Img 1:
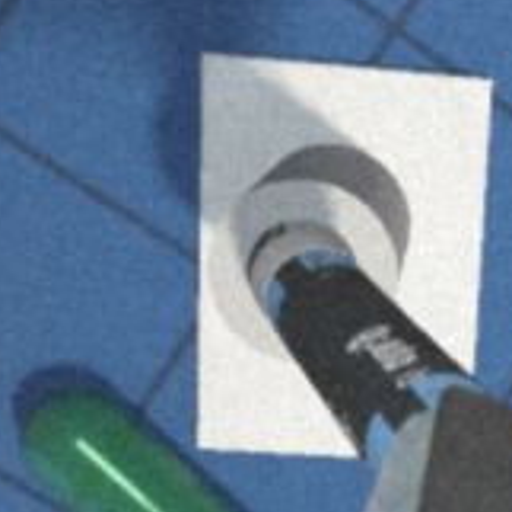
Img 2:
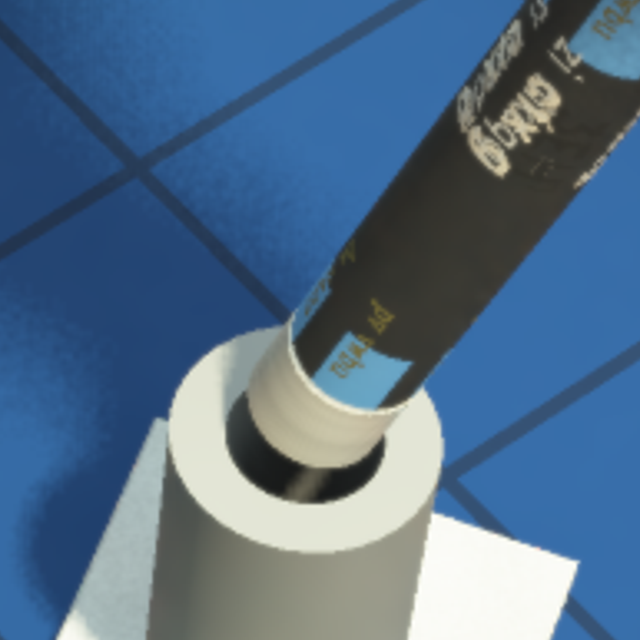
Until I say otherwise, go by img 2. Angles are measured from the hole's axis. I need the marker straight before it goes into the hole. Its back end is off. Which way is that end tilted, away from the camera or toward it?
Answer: Toward the camera.
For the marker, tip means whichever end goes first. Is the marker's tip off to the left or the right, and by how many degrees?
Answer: The left, 16°
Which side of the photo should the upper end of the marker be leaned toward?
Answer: The left.
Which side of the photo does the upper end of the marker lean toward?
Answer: The right.
